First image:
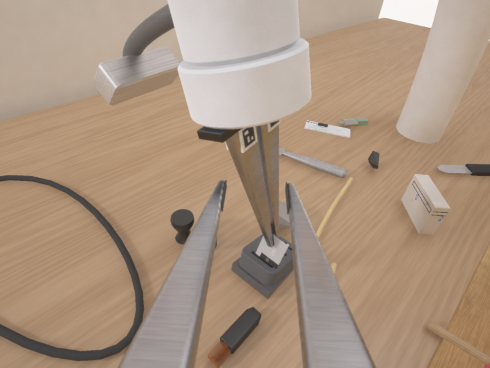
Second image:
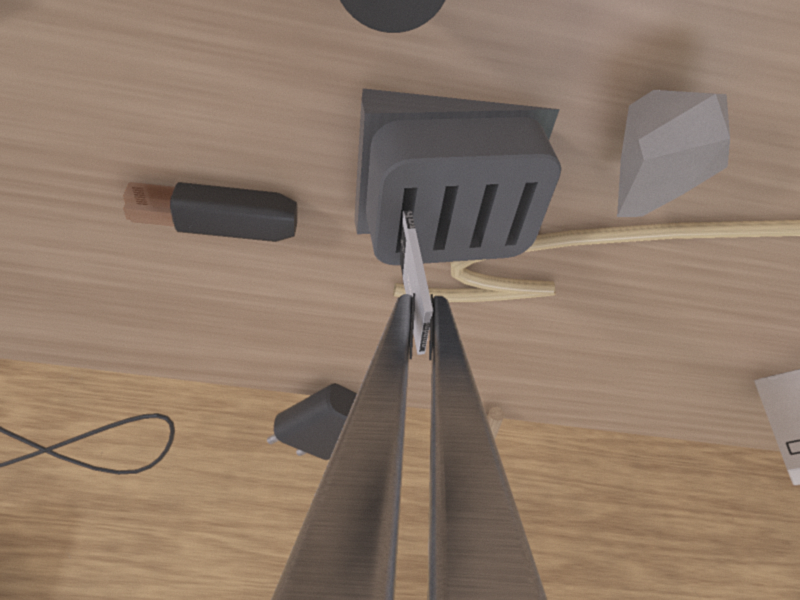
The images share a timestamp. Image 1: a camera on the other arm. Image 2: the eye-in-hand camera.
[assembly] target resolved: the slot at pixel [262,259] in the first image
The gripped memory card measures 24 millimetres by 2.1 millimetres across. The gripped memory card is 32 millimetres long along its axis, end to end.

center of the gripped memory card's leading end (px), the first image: (266, 260)
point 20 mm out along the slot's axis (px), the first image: (266, 243)
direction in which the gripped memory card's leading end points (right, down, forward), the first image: [-0.27, 0.78, 0.57]
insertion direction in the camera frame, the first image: [-0.19, 0.84, 0.51]
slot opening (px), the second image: (405, 221)
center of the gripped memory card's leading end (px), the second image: (405, 236)
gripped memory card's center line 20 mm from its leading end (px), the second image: (417, 295)
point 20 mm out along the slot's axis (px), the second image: (419, 275)
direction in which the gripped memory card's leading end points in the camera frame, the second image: [-0.16, -0.85, 0.50]
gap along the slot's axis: 2 mm
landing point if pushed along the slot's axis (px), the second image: (404, 232)
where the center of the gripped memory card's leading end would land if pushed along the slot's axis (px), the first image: (265, 261)
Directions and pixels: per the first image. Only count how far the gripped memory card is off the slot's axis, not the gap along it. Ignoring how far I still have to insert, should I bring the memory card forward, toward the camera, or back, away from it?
I should bring it back.
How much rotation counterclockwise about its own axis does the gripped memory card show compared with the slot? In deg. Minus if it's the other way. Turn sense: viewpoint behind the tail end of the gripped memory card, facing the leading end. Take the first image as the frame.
4
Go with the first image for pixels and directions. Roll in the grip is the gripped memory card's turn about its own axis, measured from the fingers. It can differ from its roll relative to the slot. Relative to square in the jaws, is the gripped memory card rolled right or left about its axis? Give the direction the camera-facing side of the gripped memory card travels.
left
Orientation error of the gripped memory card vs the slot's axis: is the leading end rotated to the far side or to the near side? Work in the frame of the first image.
far side
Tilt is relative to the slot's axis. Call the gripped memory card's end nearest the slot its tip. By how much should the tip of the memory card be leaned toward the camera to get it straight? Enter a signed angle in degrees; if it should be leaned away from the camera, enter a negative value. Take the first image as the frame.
3°
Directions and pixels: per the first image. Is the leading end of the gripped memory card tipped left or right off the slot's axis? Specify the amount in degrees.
6° left
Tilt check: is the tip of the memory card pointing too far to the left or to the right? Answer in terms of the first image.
left
